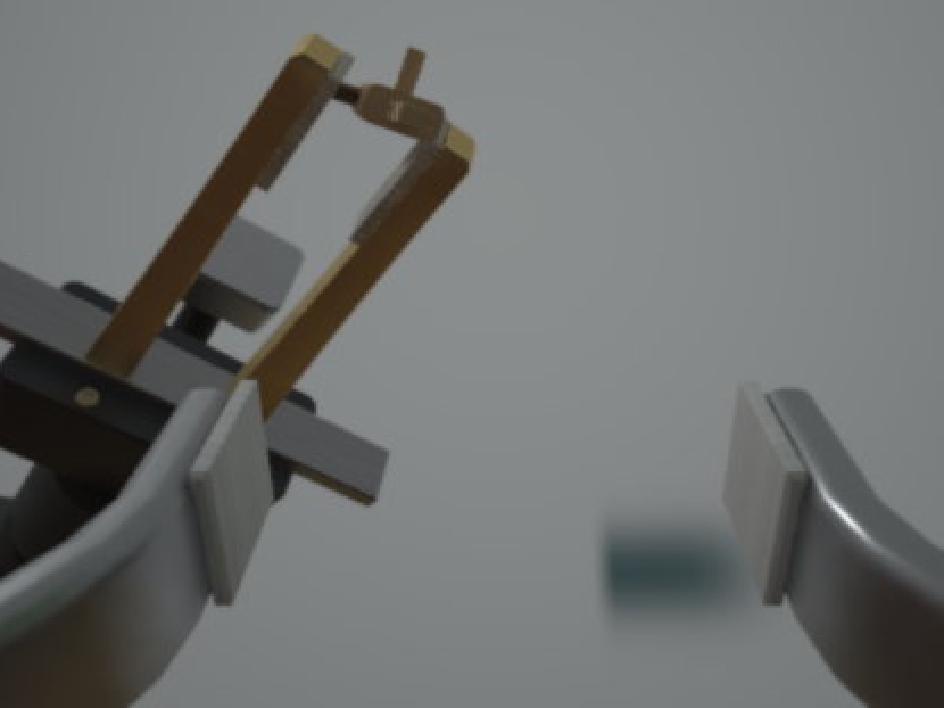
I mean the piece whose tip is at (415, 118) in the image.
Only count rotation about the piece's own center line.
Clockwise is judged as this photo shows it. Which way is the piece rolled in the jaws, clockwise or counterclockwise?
Counterclockwise
